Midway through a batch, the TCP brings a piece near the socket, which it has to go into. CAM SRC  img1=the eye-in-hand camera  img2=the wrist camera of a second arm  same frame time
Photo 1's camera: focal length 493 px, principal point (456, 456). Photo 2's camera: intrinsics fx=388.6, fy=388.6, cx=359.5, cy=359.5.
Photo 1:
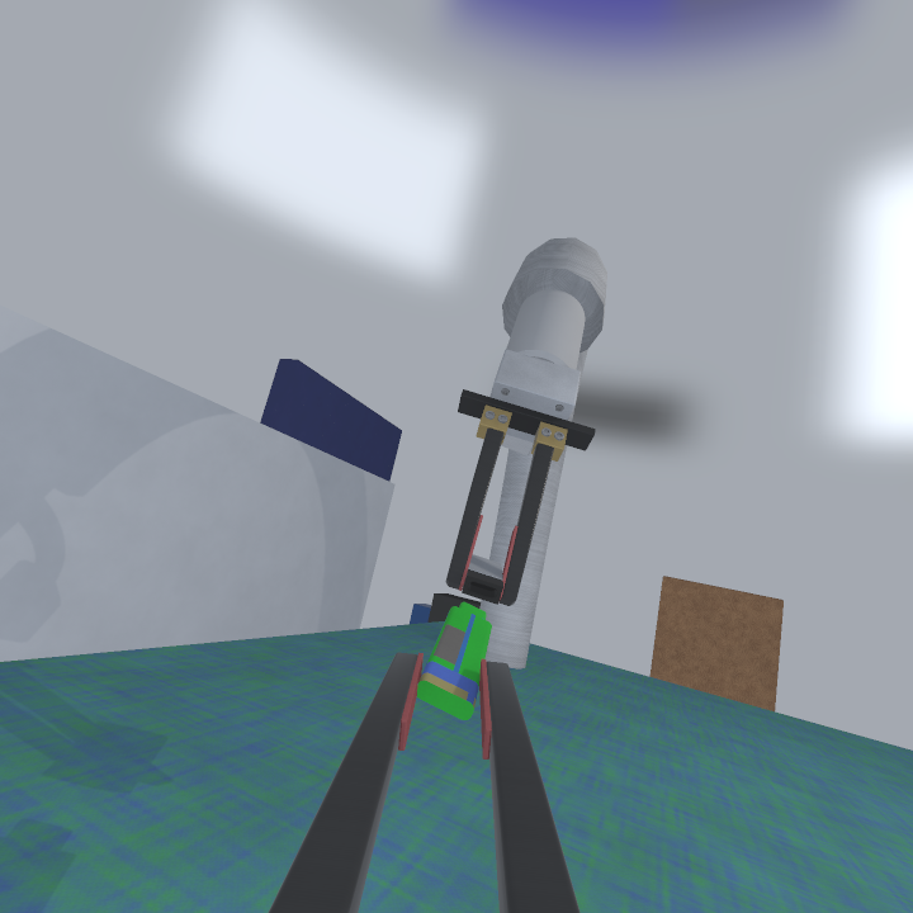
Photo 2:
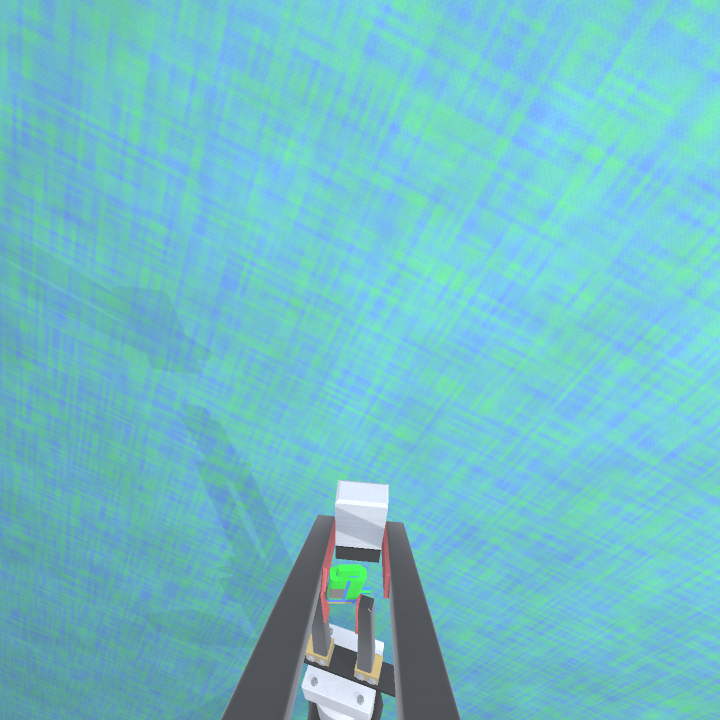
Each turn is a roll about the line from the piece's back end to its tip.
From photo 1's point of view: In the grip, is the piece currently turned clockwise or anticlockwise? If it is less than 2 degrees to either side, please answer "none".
clockwise
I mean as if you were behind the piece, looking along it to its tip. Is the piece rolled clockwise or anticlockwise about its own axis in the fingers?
clockwise
